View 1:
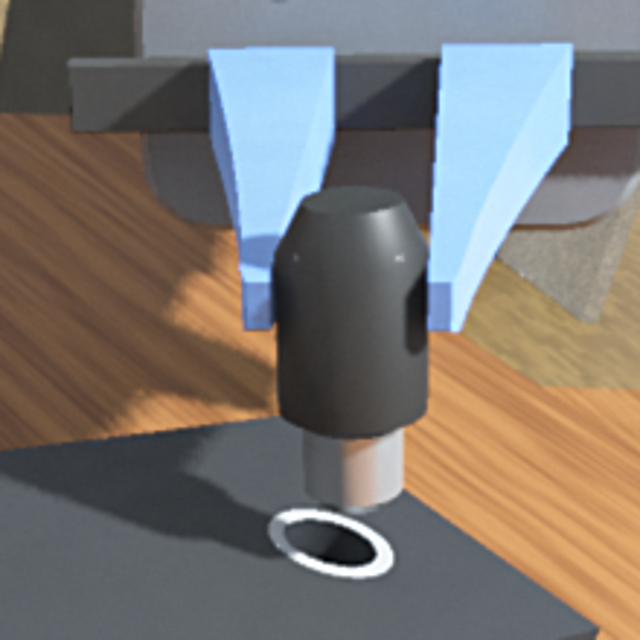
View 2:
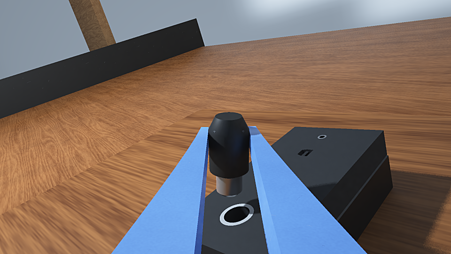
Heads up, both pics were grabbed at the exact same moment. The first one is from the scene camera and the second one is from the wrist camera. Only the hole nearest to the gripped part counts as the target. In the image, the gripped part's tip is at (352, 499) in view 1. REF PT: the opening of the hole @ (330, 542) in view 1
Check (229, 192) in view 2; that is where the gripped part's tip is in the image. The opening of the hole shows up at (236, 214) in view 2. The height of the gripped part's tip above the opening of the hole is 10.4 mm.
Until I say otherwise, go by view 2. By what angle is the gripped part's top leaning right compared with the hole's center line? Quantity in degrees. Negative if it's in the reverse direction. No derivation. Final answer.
15
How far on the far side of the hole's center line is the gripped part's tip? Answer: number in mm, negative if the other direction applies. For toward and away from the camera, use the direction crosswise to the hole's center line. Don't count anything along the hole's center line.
5.9
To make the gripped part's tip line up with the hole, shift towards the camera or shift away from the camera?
Towards
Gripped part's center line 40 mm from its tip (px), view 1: (351, 221)
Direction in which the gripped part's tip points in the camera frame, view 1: [0.04, 0.90, 0.43]
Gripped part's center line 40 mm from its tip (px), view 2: (228, 121)
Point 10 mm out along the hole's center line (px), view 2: (231, 198)
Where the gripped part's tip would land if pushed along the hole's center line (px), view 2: (234, 208)
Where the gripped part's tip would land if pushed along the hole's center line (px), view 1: (333, 562)
